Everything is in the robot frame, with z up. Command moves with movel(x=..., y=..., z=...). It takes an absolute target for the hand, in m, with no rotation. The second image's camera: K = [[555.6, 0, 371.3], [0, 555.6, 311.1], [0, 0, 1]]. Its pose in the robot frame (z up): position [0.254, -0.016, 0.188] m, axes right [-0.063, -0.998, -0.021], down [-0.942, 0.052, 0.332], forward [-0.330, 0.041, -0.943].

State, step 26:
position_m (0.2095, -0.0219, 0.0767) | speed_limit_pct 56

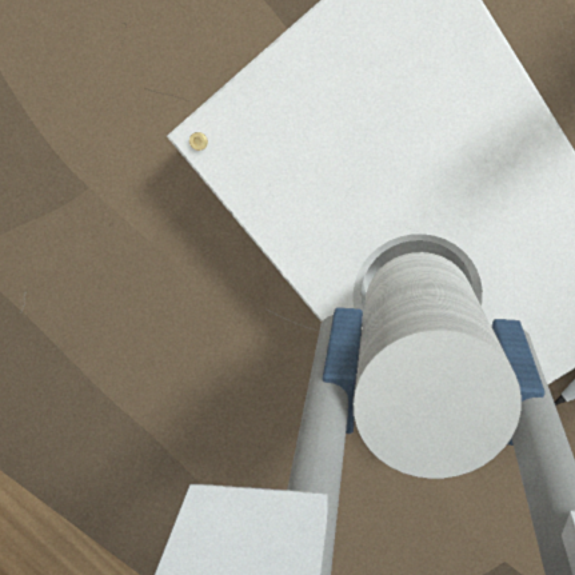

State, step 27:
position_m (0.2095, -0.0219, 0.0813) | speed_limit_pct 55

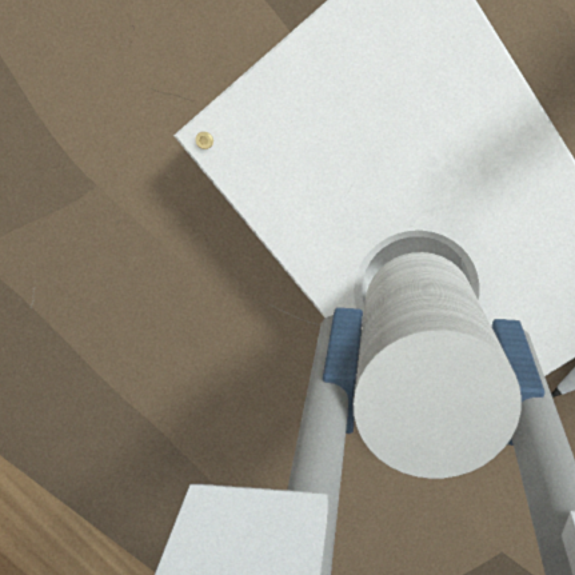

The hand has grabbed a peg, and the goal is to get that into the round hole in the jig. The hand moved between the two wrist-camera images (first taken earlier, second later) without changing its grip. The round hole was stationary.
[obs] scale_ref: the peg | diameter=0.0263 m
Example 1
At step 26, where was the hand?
(0.2095, -0.0219, 0.0767)

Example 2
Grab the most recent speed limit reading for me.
55%
